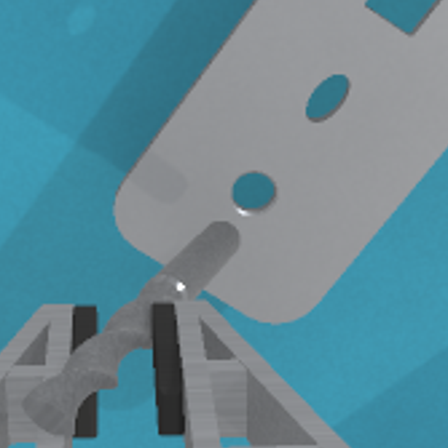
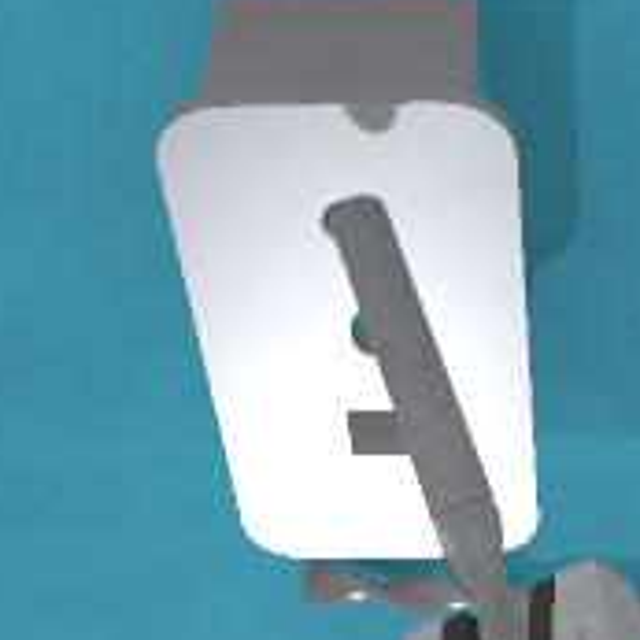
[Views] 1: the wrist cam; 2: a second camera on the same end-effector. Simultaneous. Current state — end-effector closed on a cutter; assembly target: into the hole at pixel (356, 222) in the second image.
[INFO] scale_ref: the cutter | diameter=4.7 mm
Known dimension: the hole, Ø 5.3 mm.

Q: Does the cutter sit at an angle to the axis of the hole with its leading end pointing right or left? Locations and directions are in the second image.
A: Left
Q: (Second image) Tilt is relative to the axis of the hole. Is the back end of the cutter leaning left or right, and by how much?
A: Right, 20°
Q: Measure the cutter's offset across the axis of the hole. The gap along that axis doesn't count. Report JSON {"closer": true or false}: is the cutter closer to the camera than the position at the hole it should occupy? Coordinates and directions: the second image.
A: {"closer": true}
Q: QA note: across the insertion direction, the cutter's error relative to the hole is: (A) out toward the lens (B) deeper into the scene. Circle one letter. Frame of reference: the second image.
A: A
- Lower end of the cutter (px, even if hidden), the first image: [222, 238]
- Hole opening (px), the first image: [253, 193]
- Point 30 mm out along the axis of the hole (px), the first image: [277, 309]
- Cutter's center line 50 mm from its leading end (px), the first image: [105, 359]
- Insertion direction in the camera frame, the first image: [0.01, -0.39, 0.92]
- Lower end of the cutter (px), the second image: [356, 211]
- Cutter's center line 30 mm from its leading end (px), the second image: [468, 524]
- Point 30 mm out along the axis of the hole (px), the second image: [322, 539]
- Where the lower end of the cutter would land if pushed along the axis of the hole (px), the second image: [359, 176]
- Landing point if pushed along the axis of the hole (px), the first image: [220, 225]
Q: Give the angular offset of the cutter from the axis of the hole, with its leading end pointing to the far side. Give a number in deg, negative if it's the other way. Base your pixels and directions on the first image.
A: +15
